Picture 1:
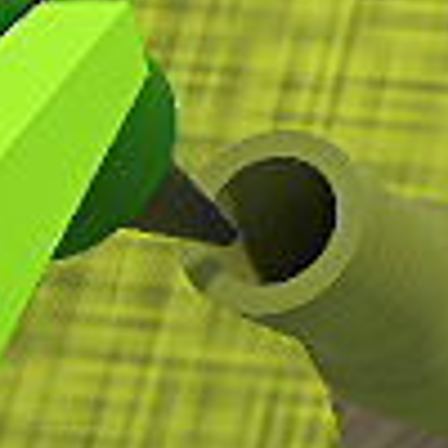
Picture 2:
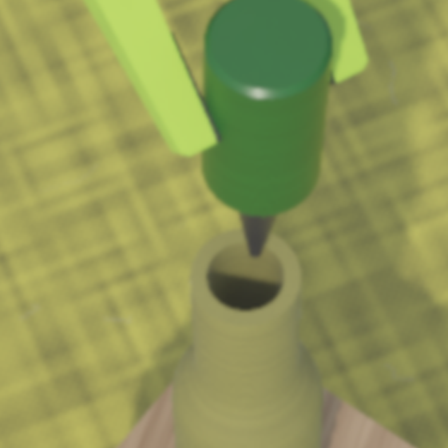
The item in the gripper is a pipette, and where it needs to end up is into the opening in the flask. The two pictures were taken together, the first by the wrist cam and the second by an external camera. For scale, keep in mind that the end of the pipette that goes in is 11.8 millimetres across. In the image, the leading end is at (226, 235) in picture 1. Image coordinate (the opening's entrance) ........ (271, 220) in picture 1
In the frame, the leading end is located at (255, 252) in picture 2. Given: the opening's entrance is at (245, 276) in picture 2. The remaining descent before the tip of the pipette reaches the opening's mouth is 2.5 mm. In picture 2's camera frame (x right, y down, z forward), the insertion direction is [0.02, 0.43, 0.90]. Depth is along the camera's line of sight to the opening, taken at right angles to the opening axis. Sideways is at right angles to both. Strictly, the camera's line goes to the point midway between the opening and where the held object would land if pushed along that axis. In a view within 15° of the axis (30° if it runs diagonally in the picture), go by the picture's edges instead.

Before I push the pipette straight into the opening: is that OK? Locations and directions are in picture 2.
Not yet. Shift the pipette 1.9 mm left and 3.7 mm to the near side. Then guide it straight in.

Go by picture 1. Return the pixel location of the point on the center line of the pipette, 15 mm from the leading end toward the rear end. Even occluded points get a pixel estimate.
(155, 197)

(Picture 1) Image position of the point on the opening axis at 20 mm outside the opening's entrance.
(187, 169)

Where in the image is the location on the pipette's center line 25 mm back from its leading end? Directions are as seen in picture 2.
(259, 183)

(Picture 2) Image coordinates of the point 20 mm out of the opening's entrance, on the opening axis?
(244, 223)

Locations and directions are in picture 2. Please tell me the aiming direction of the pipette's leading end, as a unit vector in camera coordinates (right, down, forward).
[-0.01, 0.43, 0.90]

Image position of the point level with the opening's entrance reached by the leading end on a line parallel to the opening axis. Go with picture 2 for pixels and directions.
(255, 258)

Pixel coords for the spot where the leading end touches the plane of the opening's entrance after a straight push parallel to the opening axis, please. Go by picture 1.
(236, 241)
